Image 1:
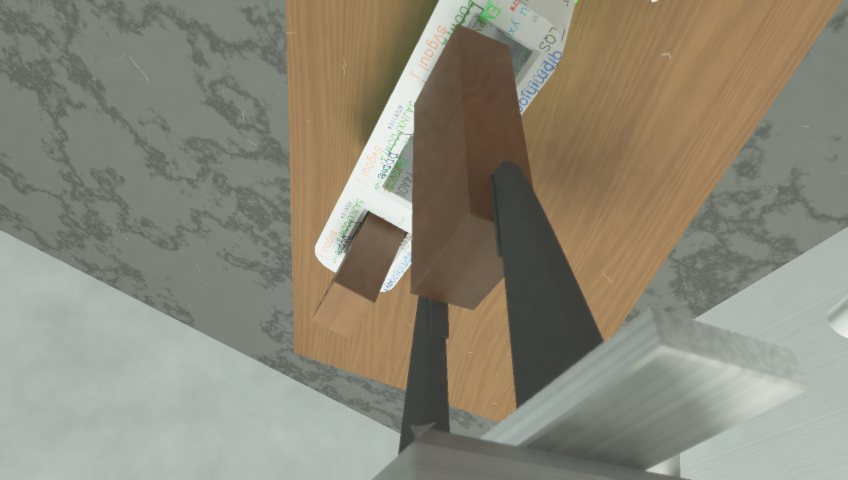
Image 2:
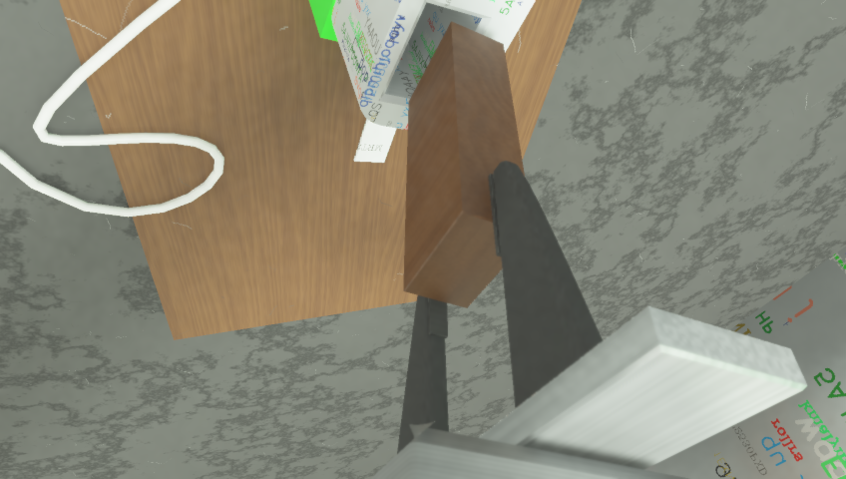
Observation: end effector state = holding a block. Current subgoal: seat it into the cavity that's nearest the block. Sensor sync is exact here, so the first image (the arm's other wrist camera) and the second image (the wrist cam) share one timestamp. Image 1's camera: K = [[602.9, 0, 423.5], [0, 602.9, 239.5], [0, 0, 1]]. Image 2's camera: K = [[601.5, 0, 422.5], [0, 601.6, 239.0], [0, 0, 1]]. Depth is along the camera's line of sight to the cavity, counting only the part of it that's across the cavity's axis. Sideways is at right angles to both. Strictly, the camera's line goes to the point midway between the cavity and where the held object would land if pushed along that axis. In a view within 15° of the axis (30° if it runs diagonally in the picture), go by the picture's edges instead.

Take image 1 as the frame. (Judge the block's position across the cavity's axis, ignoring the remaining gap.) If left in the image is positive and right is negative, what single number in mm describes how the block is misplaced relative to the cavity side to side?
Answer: +6.5 mm

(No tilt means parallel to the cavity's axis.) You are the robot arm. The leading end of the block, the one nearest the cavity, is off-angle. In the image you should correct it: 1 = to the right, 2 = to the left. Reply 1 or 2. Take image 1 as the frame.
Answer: 1

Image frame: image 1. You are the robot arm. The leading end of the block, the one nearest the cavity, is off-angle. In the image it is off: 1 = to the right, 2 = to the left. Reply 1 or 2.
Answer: 2

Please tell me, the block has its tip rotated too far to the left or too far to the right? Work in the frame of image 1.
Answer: Too far to the left.

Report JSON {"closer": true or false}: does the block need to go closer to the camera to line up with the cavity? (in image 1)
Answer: {"closer": false}
